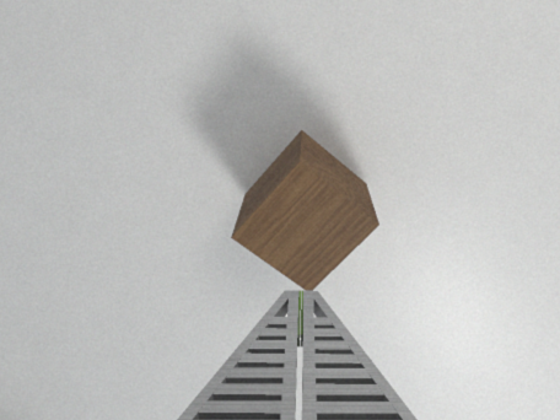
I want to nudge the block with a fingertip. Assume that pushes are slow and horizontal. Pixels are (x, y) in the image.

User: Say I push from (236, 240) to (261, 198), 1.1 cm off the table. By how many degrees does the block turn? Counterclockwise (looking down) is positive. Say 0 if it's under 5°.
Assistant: -10
